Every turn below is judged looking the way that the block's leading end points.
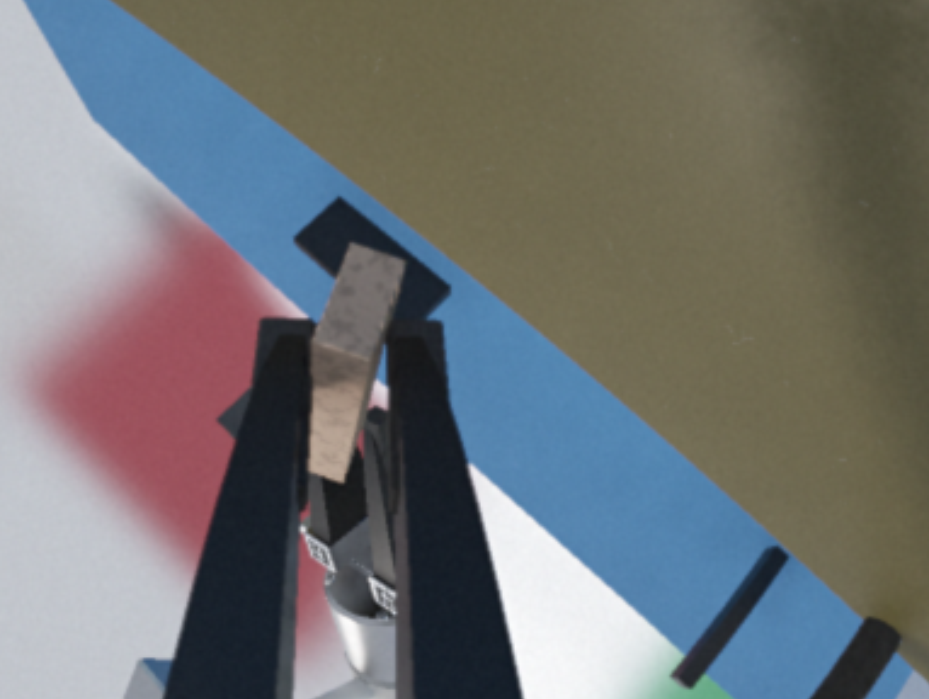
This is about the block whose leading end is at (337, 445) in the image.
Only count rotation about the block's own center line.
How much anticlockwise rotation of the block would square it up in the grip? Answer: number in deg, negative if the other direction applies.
18
